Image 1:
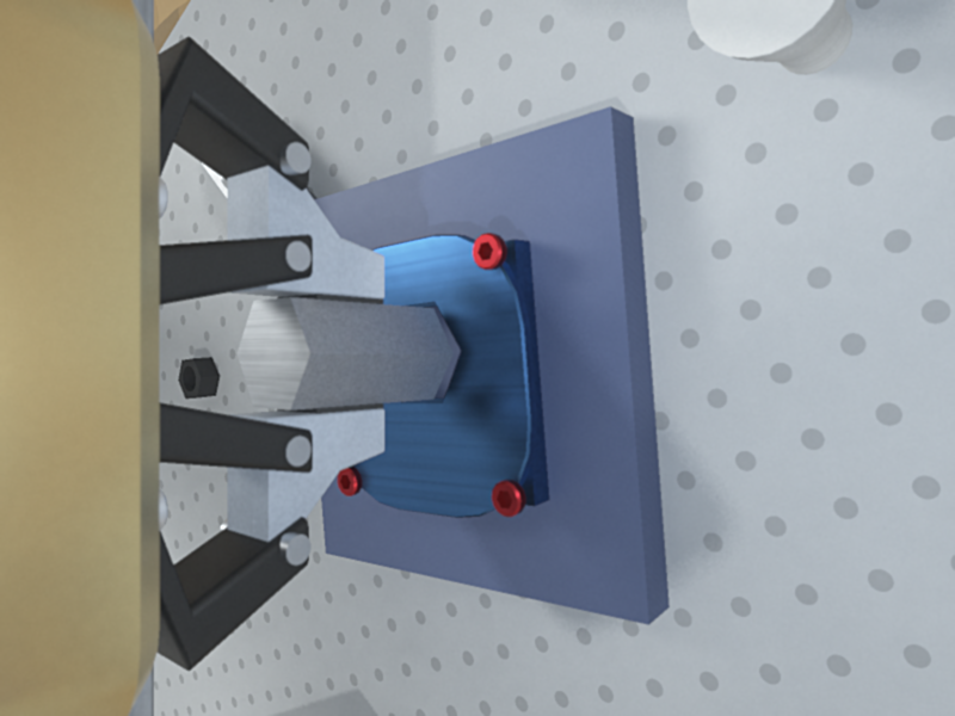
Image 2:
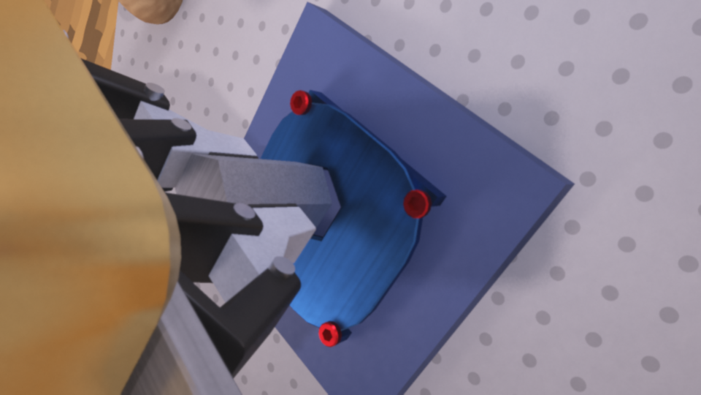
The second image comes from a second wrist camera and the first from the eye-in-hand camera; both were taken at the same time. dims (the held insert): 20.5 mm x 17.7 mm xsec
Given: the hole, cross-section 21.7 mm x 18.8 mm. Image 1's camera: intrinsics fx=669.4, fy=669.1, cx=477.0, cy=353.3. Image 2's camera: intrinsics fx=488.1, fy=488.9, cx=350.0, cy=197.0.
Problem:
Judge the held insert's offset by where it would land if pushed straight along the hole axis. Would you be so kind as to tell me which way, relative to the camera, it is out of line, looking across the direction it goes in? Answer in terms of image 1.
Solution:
Toward the camera
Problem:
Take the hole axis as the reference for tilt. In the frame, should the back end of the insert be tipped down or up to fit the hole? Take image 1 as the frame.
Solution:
down
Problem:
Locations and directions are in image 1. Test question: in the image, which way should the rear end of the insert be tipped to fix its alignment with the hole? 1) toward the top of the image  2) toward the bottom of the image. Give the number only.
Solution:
2
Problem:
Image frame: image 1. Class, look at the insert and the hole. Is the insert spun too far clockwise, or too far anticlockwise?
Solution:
clockwise
